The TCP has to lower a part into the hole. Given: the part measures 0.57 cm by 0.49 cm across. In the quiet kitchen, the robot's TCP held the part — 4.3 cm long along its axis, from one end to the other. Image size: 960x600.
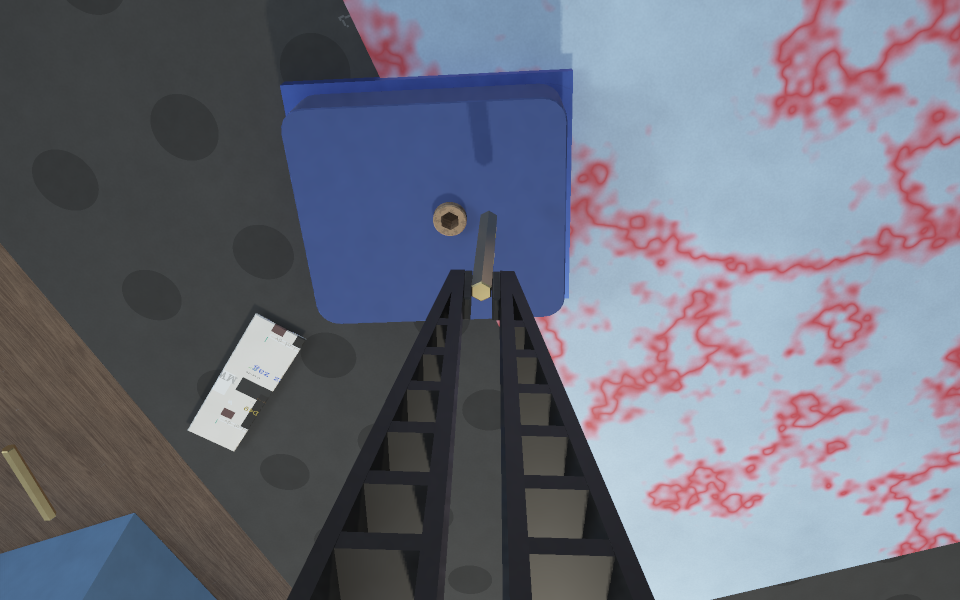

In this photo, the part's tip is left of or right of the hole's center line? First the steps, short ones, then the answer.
Tip at (488, 218), hole at (449, 221)
Gap along the axis ≈ 8.8 mm
Pushed straight in, it lands at (488, 207)
Its miss has a component of 38.0 px right
Scale that way ≈ 3.21 px/mm
Offset = 38.0 / 3.21 = 11.8 mm
=> right

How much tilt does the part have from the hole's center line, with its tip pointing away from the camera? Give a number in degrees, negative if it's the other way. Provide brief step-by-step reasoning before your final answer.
Tip at (488, 218)
30 mm back along its center line: (483, 266)
If it were straight, that would be at (488, 265)
The difference has a component of 1.5 px away from the camera
At about 3.43 px/mm, that's 1.5 / 3.43 = 0.4 mm
Its back end leans asin(0.4 / 30) = 1° that way, so its tip points towards the camera
=> -1

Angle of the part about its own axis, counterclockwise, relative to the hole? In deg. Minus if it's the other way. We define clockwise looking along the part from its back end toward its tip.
-4

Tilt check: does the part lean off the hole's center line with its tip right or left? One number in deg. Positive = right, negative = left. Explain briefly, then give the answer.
Tip at (488, 218)
30 mm back along its center line: (483, 266)
If it were straight, that would be at (488, 265)
The difference has a component of 4.1 px left
At about 3.85 px/mm, that's 4.1 / 3.85 = 1.1 mm
Its back end leans asin(1.1 / 30) = 2° that way, so its tip points right
=> 2

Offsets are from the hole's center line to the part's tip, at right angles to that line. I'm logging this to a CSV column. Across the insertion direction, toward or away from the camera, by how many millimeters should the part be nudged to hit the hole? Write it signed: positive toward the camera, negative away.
-5.6
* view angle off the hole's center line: 24°
